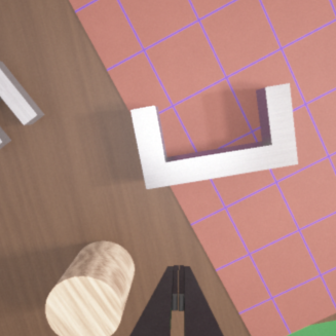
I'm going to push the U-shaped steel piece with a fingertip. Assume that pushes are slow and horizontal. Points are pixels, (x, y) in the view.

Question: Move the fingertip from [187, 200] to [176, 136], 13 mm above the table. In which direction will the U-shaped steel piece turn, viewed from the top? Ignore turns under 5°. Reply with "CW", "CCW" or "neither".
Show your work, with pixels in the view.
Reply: In the view, it goes mostly up.
The center of mass is at [215, 146].
The push's line passes left of the center of mass.
Pushing up, left of the center of mass, turns it clockwise.
Answer: CW
